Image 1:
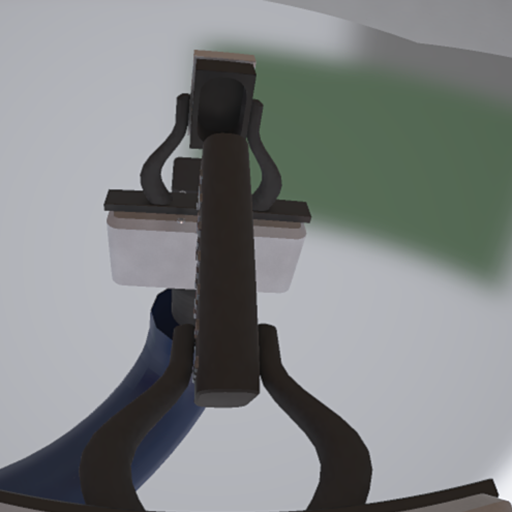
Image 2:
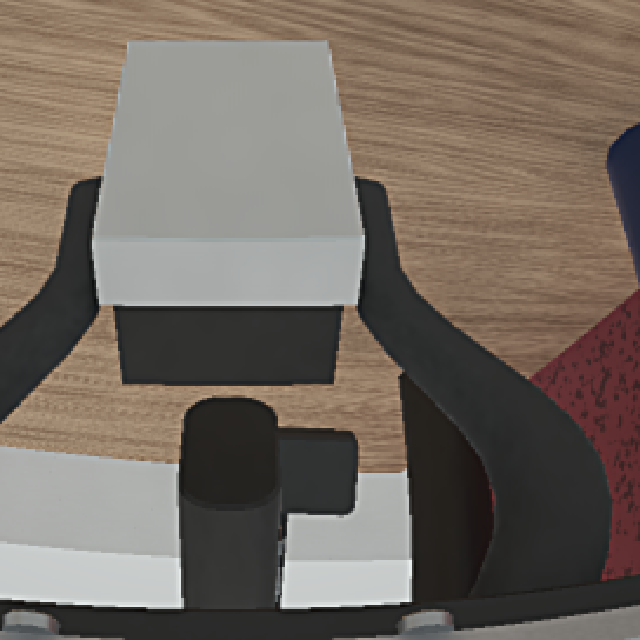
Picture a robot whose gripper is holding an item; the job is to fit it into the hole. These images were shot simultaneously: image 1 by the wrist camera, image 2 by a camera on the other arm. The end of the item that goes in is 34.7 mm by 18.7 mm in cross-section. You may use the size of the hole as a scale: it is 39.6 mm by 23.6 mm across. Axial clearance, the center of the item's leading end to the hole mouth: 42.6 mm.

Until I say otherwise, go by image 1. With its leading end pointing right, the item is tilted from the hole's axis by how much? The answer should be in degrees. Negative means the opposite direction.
2
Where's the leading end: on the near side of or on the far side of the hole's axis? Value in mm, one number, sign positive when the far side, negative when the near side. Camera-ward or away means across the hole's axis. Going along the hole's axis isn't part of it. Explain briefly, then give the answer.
Image 1: leading end at (223, 161), hole at (221, 113)
Image 2: leading end at (229, 446), hole at (228, 276)
Let g be the gap along the axis, d the offset away from image 1's camera, and s the offset to the right in image 1
s ≈ -0.8 mm
In image 1 it looks 20.6 mm out along the axis: 0.43 g + 0.9 d = 20.6
In image 2 it looks 32.6 mm out along the axis: 0.72 g + 0.68 d - 0.12 s = 32.6
Solving: g = 42.9 mm, d = 2.4 mm
=> 2.4
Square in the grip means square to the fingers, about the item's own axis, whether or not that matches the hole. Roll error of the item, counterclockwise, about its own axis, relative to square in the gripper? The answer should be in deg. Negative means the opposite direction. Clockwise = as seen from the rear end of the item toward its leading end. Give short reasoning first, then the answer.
Across its leading end, its midline runs from (203, 159) to (242, 162)
Square in the fingers, that would run from (203, 161) to (243, 160)
So it's rolled about 7° clockwise
=> -7
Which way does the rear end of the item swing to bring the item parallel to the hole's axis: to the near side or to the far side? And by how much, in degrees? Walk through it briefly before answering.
Leading end at (223, 161)
50 mm back along its center line: (224, 264)
If it were straight, that would be at (228, 241)
The difference has a component of 26.7 px to the far side
At about 2.03 px/mm, that's 26.7 / 2.03 = 13.2 mm
Its rear end leans asin(13.2 / 50) = 15° that way, so its leading end points to the near side
=> 15 degrees to the near side
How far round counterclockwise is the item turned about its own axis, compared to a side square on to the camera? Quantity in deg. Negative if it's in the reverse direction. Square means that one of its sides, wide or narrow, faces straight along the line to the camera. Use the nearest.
-7
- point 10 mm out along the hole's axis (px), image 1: (222, 121)
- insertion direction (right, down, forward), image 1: [-0.02, -0.72, 0.69]
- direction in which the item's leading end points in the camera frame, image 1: [0.00, -0.88, 0.48]
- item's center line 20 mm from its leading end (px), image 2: (229, 521)
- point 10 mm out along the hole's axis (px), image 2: (228, 319)
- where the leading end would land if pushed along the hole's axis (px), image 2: (230, 288)
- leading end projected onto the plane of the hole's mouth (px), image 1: (220, 117)
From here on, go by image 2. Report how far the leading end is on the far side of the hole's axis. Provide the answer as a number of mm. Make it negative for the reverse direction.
-2.6
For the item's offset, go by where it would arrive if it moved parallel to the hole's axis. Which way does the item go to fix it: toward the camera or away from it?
Away from the camera, 2.6 mm.
